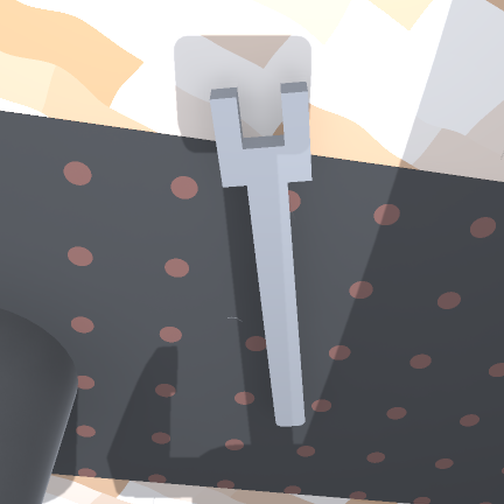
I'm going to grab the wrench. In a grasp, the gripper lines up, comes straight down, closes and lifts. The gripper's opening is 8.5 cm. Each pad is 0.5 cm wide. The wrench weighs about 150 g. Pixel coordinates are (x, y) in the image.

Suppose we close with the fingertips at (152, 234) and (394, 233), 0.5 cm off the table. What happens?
It's held firmly, and lifts cleanly.
